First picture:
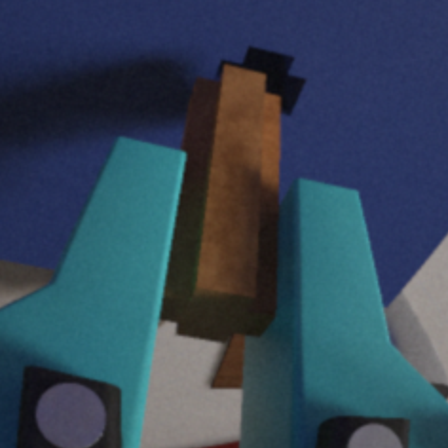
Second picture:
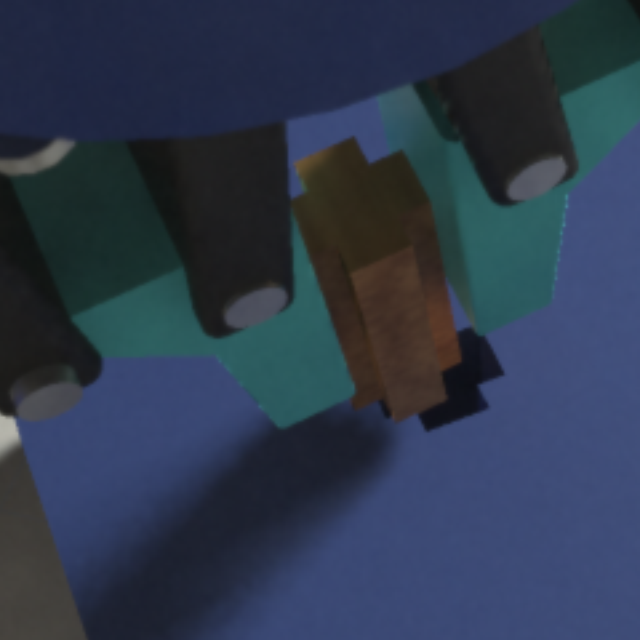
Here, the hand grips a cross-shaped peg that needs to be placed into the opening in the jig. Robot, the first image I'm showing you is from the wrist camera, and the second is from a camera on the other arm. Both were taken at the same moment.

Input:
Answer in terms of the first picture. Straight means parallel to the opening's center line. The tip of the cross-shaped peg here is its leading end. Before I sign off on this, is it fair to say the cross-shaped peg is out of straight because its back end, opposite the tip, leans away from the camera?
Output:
Yes

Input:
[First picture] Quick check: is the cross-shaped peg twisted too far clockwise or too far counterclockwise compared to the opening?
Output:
counterclockwise

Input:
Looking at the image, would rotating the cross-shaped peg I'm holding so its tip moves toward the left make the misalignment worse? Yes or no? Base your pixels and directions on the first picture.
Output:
No

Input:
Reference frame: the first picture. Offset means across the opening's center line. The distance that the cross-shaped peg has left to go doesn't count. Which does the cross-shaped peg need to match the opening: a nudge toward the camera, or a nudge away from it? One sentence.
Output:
It needs a nudge away from the camera.

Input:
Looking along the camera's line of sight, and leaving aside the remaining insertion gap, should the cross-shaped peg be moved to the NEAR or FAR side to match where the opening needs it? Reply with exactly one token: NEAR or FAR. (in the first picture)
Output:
FAR

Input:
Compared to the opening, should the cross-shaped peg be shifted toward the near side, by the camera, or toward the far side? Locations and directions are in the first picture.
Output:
Toward the far side, 1 mm.

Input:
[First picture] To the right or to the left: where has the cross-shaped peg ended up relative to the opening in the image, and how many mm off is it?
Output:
To the left, 3 mm

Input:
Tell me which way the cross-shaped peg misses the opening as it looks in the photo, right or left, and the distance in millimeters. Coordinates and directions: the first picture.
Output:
Left, 3 millimeters

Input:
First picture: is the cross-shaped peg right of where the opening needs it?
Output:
no
